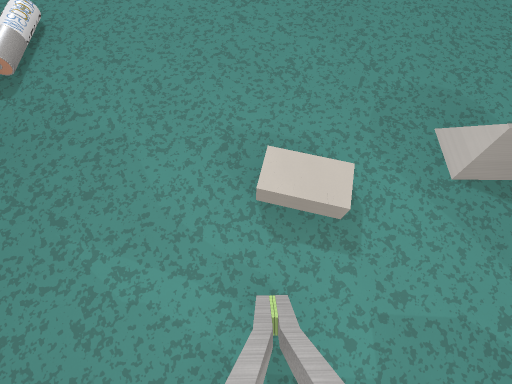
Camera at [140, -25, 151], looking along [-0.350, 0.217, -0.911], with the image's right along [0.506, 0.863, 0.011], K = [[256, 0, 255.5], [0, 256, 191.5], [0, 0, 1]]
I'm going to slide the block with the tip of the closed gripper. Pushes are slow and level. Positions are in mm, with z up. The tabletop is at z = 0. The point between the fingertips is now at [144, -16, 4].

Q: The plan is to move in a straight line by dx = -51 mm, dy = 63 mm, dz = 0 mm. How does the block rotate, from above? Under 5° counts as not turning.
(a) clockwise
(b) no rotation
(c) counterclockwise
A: c

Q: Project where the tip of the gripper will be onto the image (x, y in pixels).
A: [312, 176]
